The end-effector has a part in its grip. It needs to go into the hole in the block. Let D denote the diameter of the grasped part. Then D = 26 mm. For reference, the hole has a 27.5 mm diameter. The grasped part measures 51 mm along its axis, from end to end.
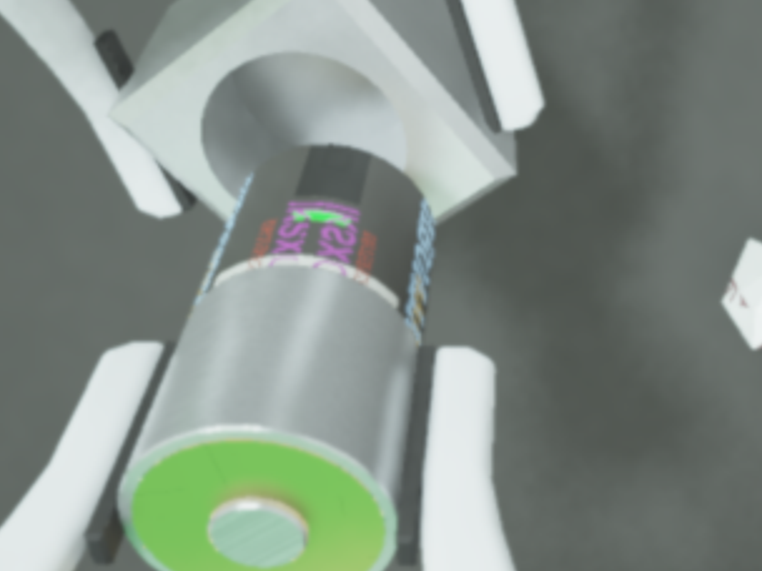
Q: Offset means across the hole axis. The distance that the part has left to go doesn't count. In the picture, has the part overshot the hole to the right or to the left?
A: It has overshot to the right.
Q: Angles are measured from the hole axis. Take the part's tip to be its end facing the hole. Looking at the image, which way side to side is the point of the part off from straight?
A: Right
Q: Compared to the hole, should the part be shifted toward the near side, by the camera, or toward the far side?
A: Toward the near side, 4.9 mm.
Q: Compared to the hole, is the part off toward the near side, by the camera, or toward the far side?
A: Toward the far side, 4.9 mm.
